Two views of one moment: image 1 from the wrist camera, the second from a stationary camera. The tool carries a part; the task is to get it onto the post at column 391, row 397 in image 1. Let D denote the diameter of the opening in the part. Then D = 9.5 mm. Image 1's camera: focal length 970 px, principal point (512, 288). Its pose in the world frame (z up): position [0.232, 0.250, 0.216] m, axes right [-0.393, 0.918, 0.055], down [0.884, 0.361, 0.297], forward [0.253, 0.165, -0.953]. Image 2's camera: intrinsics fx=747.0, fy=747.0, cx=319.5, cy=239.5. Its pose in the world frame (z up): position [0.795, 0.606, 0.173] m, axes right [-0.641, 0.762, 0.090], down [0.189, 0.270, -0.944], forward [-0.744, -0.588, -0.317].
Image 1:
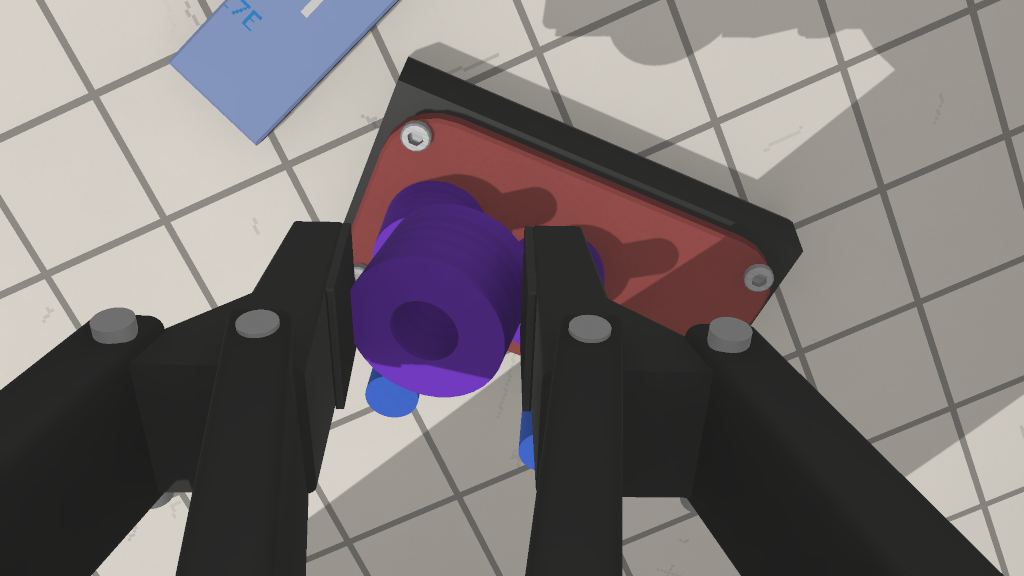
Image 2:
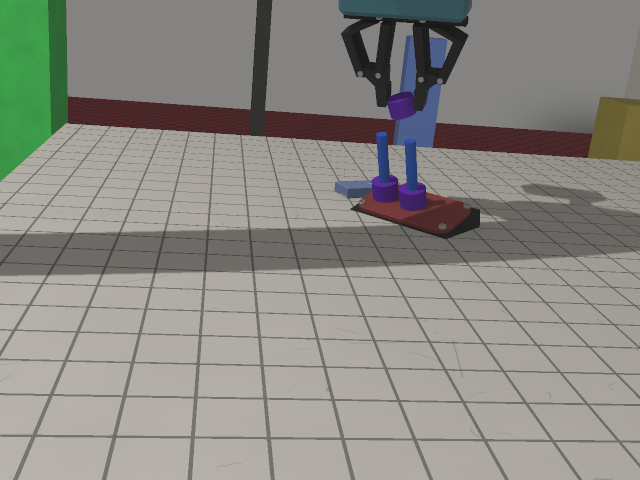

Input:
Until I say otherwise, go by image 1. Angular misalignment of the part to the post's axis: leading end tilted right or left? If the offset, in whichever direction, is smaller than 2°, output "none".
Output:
right
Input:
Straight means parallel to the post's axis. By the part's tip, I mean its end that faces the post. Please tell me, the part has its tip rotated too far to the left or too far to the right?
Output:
Too far to the right.
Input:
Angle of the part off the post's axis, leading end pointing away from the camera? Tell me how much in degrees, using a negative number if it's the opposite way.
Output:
-3.3
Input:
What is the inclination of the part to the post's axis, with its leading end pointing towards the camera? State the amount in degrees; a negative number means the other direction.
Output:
3.3
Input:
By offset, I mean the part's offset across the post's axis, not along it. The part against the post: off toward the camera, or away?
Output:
toward the camera
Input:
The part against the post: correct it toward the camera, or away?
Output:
away
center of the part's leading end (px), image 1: (459, 271)
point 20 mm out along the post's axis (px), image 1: (369, 483)
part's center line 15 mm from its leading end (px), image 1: (424, 330)
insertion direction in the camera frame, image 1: [0.06, -0.55, 0.84]
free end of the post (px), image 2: (381, 134)
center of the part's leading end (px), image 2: (403, 114)
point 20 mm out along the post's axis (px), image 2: (380, 111)
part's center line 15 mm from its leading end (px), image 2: (399, 97)
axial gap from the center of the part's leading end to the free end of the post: 5.5 mm
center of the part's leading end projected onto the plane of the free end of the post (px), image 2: (404, 120)
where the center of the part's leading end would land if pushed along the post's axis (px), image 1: (463, 251)
